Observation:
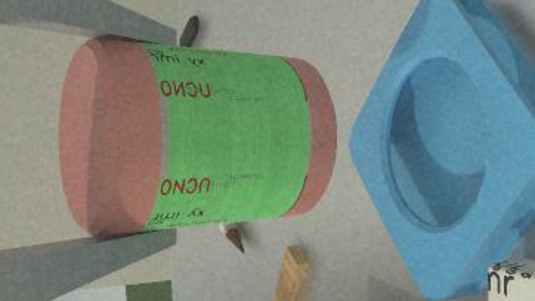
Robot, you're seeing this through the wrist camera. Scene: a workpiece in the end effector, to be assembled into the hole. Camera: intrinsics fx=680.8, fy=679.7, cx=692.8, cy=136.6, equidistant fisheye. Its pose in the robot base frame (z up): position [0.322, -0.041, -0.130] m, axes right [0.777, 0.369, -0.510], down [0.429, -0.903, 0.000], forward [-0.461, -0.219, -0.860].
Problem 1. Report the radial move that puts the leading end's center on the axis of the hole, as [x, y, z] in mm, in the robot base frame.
[21.7, 8.6, 0.0]
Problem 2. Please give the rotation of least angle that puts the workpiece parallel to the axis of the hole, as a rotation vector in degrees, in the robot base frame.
[4, -8, 0]
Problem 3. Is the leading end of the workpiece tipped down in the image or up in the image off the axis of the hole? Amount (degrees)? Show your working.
Leading end at (294, 136)
50 mm back along its center line: (155, 137)
If it were straight, that would be at (146, 136)
The difference has a component of 0.4 px down in the image
At about 3.69 px/mm, that's 0.4 / 3.69 = 0.1 mm
Its back end leans asin(0.1 / 50) = 0° that way
So: 0°
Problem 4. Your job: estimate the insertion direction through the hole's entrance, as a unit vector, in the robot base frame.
[0.00, 0.00, -1.00]
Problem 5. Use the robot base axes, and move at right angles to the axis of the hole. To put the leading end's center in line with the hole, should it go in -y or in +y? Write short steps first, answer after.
Move down in the image ≈ 1.7 mm, along [0.43, -0.90, 0.00]
Move away from the camera ≈ -23.3 mm, along [-0.90, -0.43, 0.00]
y: 1.7 × -0.9 + -23.3 × -0.43 = 8.5 mm
So: +y
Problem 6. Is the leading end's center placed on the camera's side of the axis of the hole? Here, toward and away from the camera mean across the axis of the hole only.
no
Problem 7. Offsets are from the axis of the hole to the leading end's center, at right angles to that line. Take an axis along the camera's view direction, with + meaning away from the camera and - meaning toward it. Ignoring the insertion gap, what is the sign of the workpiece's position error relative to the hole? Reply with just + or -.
+
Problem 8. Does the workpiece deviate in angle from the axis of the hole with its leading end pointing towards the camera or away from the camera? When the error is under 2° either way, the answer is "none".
away
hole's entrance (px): (428, 141)
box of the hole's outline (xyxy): [383, 56, 483, 227]
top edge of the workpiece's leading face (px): (295, 65)
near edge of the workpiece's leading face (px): (337, 136)
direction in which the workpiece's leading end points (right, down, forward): [0.36, 0.00, 0.93]
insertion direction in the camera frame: [0.51, 0.00, 0.86]
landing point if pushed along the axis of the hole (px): (389, 136)
